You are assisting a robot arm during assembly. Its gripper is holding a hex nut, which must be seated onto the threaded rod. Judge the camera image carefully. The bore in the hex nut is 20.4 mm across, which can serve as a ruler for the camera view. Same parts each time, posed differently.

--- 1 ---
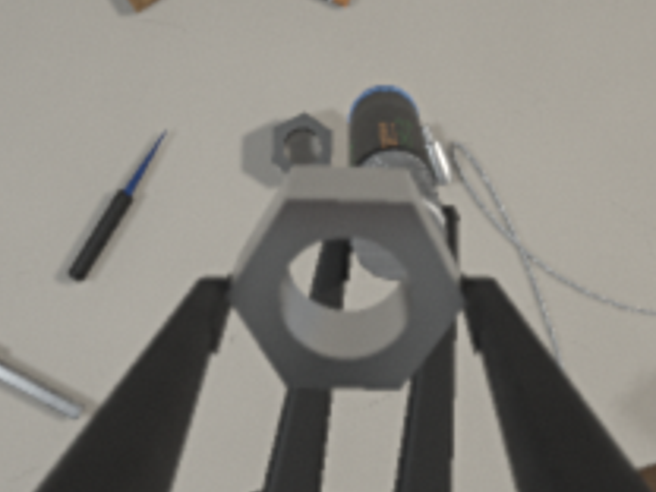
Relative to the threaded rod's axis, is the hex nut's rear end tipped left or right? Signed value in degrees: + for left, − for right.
0

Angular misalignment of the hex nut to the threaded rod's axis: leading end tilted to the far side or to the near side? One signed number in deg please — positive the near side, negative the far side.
-1

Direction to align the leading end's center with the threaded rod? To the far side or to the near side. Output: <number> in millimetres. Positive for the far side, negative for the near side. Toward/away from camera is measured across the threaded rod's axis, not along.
8

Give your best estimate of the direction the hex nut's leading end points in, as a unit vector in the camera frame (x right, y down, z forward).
[0.02, -0.45, 0.90]

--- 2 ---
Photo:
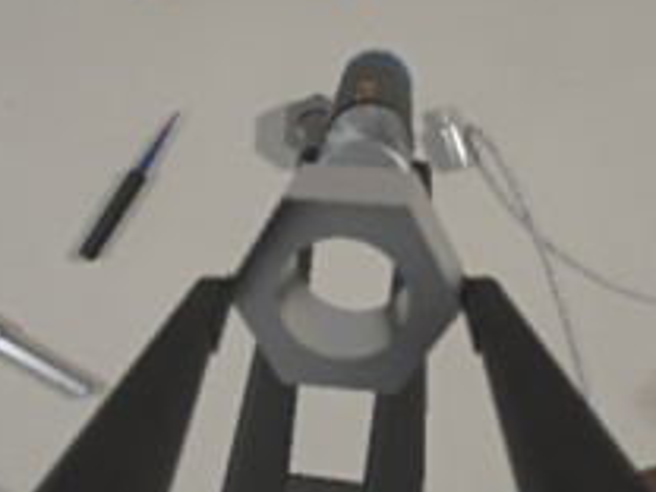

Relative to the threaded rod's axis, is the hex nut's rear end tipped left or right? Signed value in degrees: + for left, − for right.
4

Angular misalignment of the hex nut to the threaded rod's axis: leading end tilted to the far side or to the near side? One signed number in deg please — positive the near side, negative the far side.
1

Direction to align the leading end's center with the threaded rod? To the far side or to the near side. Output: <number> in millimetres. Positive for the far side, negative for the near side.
-4

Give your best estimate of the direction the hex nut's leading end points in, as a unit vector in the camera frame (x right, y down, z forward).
[0.14, -0.46, 0.88]

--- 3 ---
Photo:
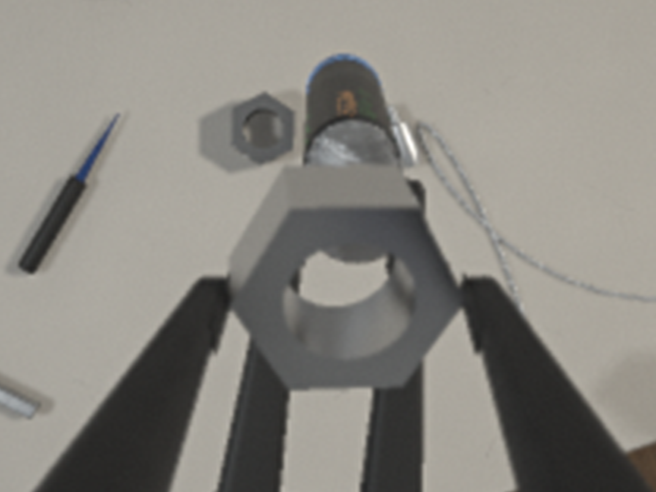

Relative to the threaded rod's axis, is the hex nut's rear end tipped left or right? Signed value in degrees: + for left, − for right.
-5

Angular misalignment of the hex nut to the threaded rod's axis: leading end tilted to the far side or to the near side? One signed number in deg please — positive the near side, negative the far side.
4

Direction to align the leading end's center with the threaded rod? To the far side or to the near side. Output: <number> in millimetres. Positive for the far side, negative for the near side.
-2

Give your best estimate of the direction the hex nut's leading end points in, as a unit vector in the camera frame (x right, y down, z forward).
[-0.11, -0.51, 0.85]

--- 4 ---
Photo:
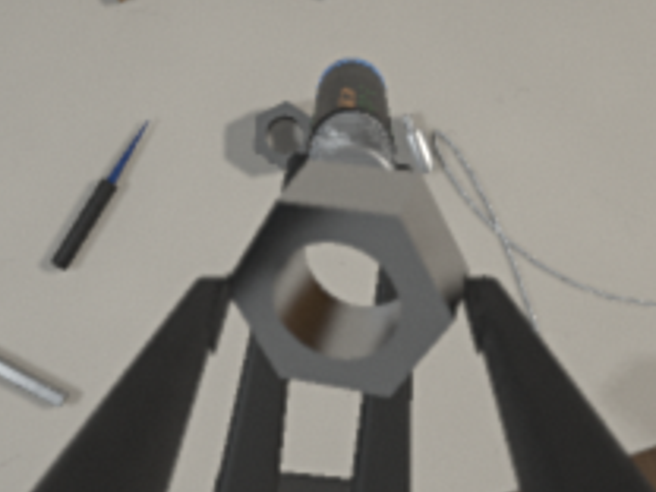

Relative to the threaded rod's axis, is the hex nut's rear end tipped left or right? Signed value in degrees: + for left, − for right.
15

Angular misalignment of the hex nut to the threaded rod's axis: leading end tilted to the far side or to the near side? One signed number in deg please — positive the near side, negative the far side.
5

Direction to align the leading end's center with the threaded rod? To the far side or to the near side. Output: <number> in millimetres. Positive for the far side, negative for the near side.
0

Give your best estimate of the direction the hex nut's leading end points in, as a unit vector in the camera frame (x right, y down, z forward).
[0.27, -0.50, 0.82]

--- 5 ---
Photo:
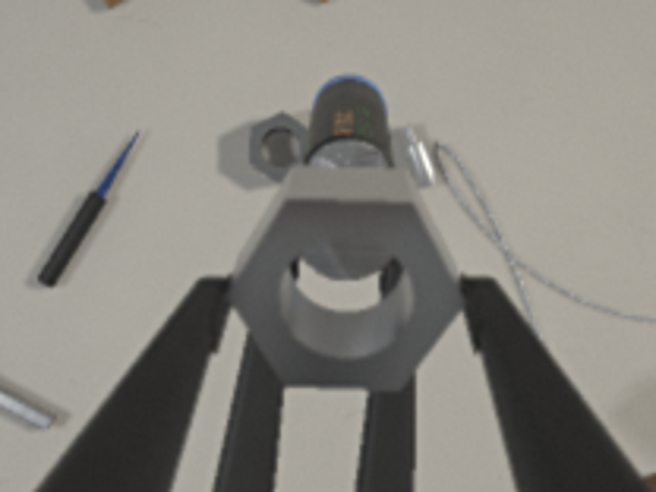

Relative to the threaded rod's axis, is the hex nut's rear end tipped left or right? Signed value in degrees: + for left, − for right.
0

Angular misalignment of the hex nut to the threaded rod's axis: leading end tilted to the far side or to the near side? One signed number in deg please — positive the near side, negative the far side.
0

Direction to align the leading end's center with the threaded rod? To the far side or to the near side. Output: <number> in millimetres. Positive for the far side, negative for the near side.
0

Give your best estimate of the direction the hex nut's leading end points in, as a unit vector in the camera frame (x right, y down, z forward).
[0.02, -0.45, 0.90]

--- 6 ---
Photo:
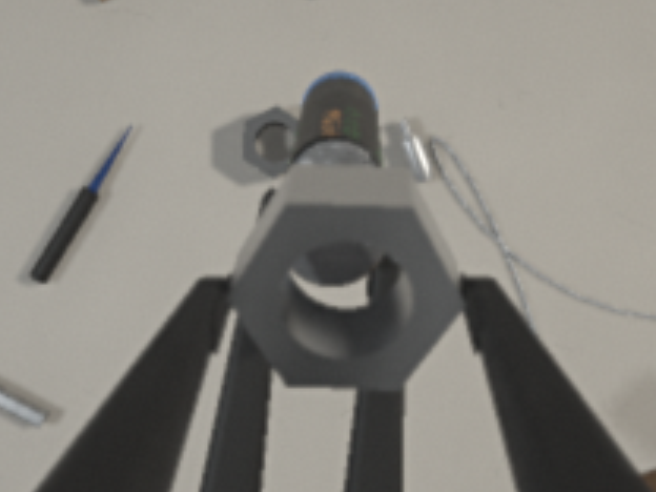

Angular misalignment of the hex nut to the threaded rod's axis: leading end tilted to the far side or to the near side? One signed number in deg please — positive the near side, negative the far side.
2

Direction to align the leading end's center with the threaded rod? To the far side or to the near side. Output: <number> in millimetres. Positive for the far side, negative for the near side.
0

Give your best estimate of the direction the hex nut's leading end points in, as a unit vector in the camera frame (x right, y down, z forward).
[0.02, -0.49, 0.87]

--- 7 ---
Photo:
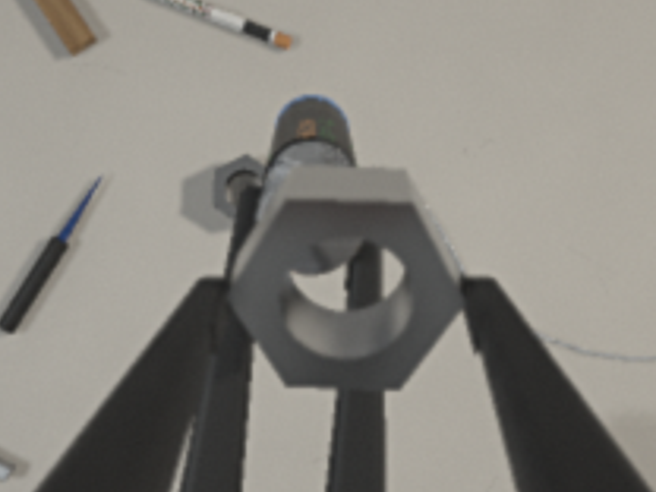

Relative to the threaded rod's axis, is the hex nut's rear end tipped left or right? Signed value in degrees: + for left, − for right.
3

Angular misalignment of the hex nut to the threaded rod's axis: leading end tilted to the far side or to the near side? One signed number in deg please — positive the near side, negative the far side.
4

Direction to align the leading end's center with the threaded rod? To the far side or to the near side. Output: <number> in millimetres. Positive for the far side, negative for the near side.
-3

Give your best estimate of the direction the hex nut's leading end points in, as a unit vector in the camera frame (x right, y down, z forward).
[0.02, -0.45, 0.90]
